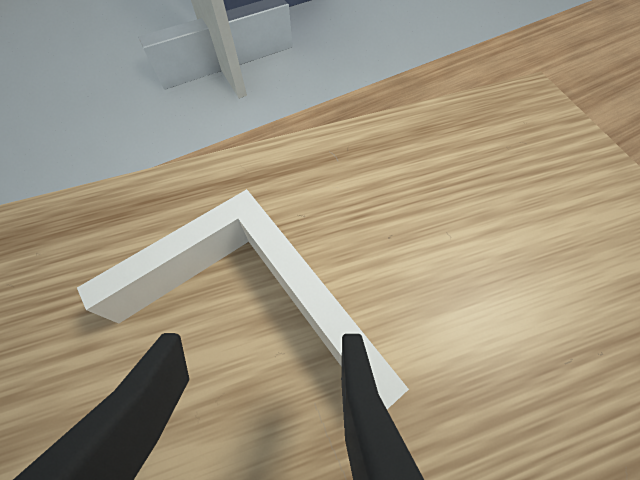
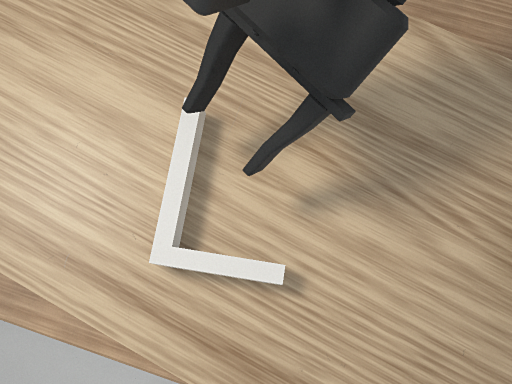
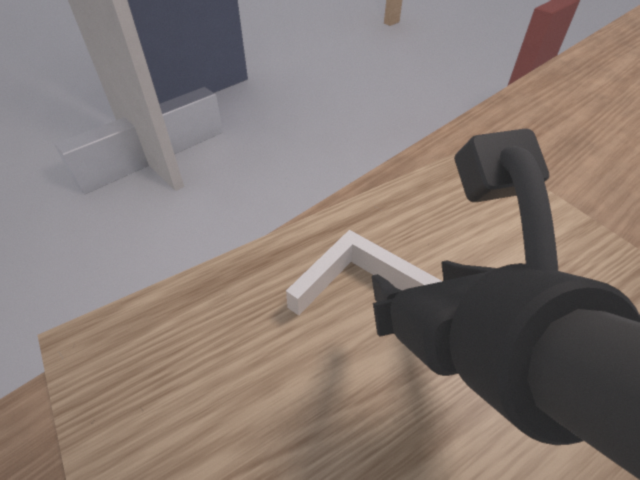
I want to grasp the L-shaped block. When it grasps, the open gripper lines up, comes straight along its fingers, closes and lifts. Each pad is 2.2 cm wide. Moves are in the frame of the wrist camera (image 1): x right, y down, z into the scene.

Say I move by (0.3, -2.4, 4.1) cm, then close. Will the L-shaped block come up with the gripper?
No
